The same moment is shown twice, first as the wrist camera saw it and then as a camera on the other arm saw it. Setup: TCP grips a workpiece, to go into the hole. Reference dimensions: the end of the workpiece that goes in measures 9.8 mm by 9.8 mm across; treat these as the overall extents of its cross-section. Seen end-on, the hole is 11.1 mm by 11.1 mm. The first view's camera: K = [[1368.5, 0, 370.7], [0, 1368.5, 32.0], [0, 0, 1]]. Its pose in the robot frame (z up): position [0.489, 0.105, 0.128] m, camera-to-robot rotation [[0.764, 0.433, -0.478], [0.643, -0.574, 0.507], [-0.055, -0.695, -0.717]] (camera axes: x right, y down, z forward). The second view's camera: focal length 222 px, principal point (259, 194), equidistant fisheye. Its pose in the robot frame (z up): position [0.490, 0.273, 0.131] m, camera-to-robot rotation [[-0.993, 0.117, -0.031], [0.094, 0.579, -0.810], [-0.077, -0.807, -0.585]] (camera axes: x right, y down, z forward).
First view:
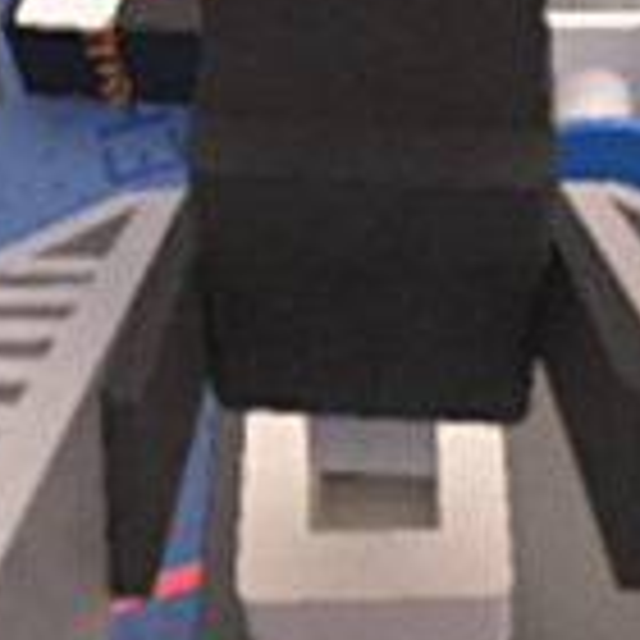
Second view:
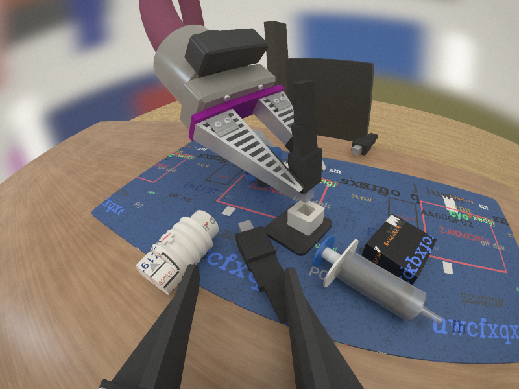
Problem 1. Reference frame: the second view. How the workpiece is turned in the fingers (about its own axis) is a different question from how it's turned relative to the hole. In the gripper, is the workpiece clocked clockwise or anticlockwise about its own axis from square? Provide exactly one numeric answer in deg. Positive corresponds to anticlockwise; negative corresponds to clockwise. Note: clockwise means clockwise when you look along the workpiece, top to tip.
-4

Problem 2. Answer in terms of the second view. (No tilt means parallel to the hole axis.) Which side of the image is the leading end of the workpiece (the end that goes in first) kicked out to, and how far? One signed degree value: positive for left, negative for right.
-2°

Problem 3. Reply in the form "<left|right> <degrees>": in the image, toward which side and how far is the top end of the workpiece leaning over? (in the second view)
left 2

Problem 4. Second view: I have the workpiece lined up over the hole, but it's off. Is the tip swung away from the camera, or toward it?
Away from the camera.
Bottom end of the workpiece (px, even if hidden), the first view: (375, 417)
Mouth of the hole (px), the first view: (373, 467)
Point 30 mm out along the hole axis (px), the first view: (350, 267)
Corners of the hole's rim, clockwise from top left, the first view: (310, 410), (436, 406), (440, 529), (306, 532)
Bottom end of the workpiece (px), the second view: (305, 197)
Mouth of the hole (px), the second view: (306, 209)
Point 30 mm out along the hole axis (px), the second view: (308, 177)
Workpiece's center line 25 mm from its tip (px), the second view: (305, 169)
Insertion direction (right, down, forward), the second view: [0.08, 0.81, 0.59]
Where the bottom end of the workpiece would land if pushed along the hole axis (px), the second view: (304, 209)
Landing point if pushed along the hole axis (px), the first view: (382, 484)

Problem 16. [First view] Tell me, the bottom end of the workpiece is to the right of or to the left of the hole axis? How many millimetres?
1 mm right

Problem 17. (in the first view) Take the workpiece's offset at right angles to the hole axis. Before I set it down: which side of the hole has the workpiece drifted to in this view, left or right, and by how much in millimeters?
Right, 1 millimeter

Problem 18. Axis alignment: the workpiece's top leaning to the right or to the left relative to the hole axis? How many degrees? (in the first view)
3° right
